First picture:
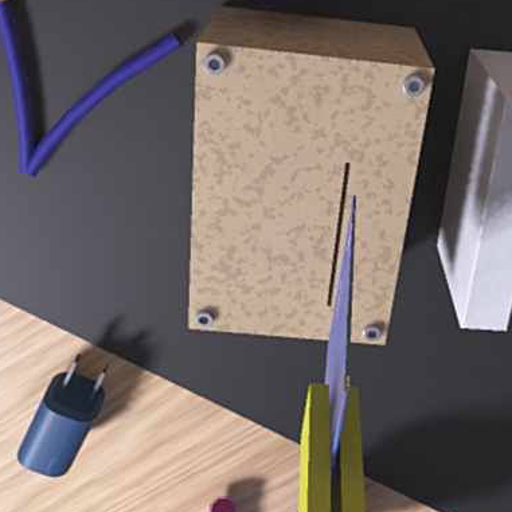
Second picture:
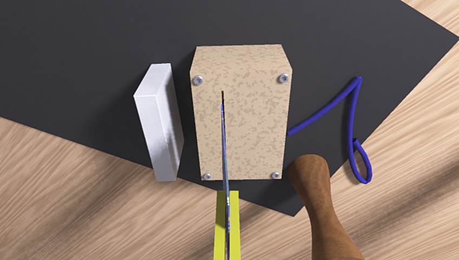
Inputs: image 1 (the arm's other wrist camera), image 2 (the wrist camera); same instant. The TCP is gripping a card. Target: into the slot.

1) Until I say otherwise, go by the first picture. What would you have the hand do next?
Swing the card's rear end 3 degrees right, pivoting on its tip. Move the card 1 mm left and 1 mm toward the camera. Then slide it straight in.
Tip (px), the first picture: (341, 273)
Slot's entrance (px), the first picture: (338, 238)
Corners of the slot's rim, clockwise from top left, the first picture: (345, 164), (350, 165), (331, 304), (326, 304)
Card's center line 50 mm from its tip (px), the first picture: (334, 378)
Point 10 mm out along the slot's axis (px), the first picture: (338, 253)
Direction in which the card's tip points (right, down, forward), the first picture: [0.04, -0.45, 0.89]
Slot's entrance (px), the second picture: (223, 122)
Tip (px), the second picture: (222, 137)
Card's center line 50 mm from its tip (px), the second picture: (225, 188)
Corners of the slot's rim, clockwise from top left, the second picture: (221, 91), (223, 91), (226, 149), (224, 149)
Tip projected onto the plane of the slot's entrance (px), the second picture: (222, 121)
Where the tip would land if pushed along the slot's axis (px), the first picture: (340, 240)

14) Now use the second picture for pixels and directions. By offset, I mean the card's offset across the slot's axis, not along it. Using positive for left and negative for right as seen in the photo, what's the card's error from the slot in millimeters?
+1 mm

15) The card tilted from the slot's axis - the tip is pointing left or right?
Left

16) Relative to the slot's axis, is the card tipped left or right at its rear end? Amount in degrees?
Right, 3 degrees
